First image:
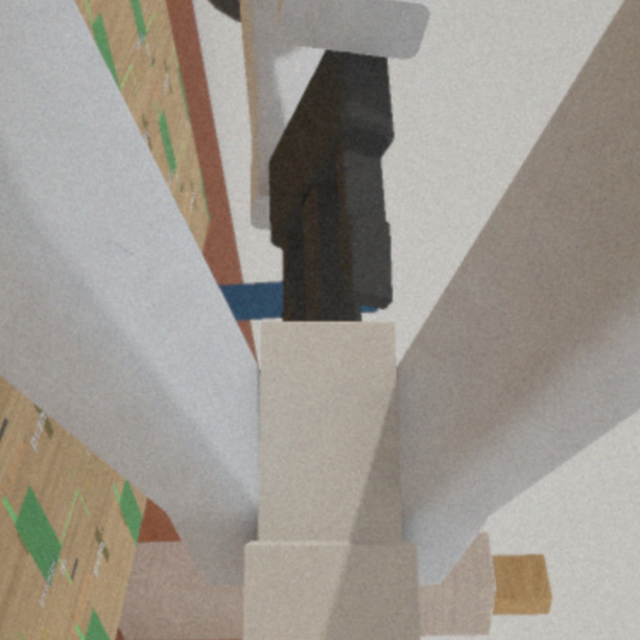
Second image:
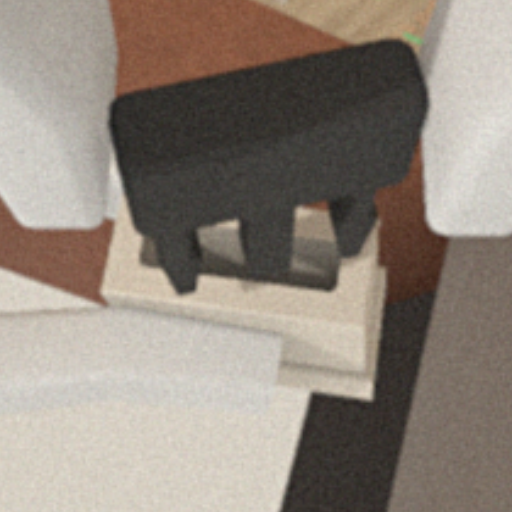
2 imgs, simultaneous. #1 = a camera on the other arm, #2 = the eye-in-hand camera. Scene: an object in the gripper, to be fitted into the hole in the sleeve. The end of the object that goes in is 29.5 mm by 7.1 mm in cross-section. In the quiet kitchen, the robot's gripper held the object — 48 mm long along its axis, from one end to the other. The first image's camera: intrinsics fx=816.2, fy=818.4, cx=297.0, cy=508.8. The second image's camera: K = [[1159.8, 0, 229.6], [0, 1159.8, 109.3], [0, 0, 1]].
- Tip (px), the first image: [335, 340]
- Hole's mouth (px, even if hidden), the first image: [323, 383]
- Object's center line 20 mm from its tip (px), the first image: [329, 237]
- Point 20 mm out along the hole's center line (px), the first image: [322, 267]
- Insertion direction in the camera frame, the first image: [0.00, 0.96, -0.26]
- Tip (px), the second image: [263, 252]
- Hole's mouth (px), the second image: [239, 254]
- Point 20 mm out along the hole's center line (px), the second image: [225, 209]
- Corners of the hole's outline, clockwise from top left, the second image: [146, 216], [343, 242], [336, 293], [136, 266]
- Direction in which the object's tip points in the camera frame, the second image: [0.02, 0.43, 0.90]
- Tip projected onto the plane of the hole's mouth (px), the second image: [268, 272]
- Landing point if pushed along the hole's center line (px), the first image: [335, 395]
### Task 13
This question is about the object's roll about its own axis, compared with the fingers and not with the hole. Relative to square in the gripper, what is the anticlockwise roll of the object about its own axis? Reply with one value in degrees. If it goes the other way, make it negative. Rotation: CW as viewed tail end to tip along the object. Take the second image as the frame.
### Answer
14
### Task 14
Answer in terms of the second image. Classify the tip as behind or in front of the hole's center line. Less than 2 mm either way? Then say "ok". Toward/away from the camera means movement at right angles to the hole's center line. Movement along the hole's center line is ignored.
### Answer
In front
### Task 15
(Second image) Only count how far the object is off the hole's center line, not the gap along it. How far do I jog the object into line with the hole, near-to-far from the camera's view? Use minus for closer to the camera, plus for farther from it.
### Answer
+3.9 mm
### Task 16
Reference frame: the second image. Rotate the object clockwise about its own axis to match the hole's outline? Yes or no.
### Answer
Yes
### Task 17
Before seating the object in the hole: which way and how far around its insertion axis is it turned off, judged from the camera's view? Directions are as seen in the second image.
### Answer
counterclockwise 23°
